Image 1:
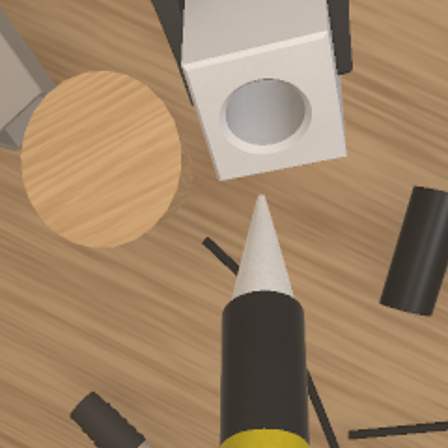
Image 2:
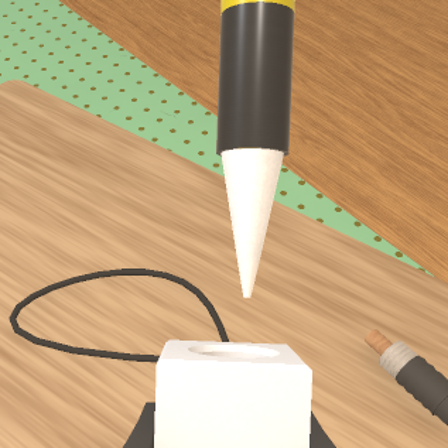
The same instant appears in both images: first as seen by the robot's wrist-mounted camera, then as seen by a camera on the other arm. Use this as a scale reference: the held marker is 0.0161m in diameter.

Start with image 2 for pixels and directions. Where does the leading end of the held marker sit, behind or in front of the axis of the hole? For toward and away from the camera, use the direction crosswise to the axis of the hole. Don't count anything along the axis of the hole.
behind

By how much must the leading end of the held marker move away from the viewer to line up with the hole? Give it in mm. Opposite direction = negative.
-12

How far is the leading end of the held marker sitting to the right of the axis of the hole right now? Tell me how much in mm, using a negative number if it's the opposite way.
2

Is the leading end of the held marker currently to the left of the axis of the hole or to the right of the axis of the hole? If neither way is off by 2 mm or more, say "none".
right

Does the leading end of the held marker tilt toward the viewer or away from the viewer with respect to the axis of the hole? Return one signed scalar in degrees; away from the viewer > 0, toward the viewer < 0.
0

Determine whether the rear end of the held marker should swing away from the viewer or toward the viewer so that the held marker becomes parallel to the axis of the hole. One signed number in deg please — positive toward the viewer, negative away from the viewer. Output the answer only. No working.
0

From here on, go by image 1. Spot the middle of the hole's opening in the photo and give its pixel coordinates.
[265, 118]

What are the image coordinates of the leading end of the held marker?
[261, 197]

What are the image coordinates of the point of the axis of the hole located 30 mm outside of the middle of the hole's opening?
[267, 225]

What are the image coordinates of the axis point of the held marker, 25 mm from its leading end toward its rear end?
[262, 288]

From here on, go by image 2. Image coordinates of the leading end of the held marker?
[247, 297]

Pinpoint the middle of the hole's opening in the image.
[233, 350]

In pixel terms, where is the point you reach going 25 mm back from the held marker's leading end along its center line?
[251, 185]

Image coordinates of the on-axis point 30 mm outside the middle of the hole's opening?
[238, 206]

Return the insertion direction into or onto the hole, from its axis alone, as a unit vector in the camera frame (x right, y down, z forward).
[-0.03, 1.00, 0.04]

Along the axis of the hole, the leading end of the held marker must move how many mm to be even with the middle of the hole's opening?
11 mm

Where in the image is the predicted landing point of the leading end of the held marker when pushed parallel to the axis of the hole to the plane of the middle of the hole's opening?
[245, 344]

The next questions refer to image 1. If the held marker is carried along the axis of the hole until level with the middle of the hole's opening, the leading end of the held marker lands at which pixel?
[260, 162]
